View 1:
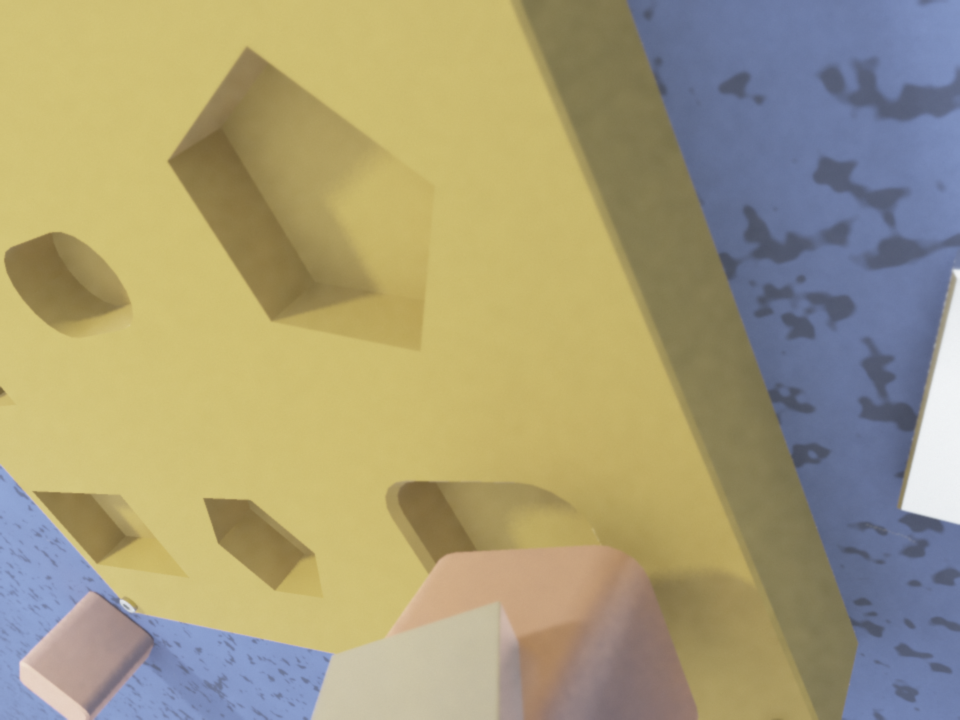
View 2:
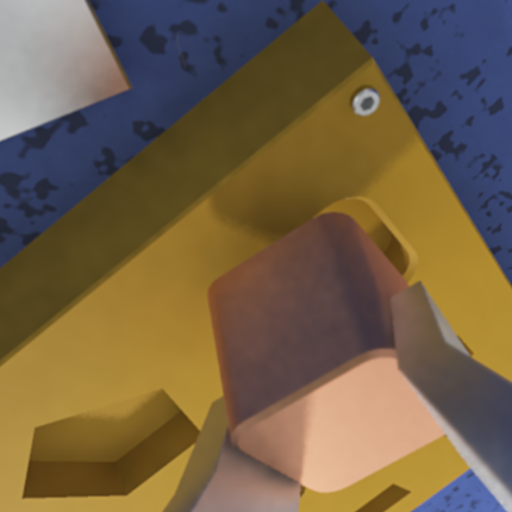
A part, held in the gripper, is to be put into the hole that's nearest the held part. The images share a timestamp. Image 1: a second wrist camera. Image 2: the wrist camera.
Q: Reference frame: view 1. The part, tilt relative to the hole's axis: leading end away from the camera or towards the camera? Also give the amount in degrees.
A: 13° away

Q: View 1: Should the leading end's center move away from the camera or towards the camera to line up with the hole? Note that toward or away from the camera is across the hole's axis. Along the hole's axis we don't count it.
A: away

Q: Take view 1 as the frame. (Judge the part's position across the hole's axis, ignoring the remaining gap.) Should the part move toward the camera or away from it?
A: away

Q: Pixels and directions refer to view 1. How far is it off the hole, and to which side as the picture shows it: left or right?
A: 11.7 mm to the right

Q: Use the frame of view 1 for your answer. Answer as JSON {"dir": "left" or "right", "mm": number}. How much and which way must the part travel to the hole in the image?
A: {"dir": "left", "mm": 11.7}

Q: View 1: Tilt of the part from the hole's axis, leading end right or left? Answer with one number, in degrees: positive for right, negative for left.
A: -1

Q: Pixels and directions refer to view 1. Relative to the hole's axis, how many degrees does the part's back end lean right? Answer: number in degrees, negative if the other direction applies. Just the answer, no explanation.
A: 1
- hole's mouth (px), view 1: [512, 572]
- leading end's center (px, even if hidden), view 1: [564, 639]
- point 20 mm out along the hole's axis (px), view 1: [453, 673]
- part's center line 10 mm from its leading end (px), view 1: [540, 691]
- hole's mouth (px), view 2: [328, 283]
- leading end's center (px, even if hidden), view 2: [312, 290]
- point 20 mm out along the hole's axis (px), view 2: [366, 344]
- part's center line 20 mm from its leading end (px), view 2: [334, 363]
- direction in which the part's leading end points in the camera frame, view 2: [-0.29, -0.75, 0.60]
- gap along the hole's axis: 11.5 mm
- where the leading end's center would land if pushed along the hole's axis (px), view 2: [290, 253]
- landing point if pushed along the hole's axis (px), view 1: [594, 578]

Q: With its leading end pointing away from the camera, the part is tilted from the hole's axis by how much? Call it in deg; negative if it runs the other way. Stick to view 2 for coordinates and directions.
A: 7

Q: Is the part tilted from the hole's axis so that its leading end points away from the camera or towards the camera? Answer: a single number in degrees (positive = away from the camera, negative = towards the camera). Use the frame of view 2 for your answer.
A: 7
